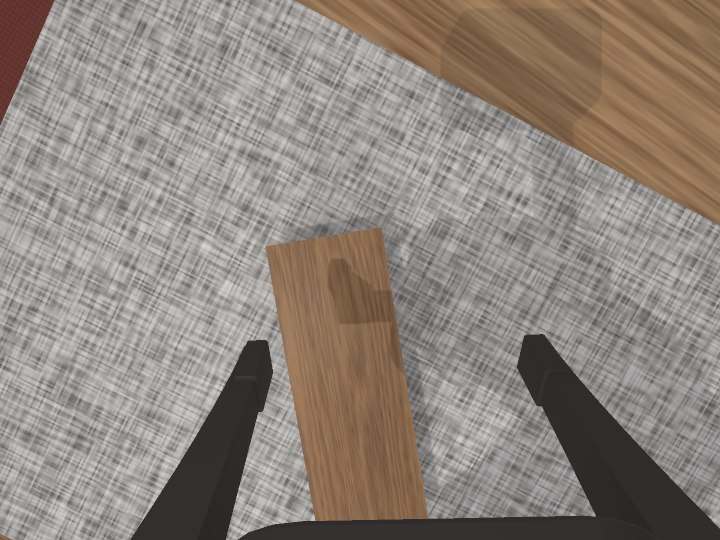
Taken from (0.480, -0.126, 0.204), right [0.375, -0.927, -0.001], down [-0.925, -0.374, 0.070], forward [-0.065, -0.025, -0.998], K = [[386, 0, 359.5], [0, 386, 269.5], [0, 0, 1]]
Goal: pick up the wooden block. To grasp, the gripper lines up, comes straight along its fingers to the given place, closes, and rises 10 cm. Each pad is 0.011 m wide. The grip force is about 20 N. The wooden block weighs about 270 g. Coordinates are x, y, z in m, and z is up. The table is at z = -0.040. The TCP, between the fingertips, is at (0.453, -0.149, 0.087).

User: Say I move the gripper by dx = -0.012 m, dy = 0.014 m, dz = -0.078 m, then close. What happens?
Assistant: The fingers miss it, and close on air.

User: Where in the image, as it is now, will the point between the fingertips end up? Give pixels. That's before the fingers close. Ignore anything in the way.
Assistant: (347, 321)

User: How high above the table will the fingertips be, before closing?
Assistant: 0.049 m

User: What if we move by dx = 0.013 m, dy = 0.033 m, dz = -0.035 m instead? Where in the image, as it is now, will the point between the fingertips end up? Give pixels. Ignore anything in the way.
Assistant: (322, 267)

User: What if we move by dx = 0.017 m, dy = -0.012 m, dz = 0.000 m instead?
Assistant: (452, 319)

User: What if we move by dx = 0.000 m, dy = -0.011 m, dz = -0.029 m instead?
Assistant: (415, 343)

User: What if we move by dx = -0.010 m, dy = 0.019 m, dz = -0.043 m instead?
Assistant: (334, 329)
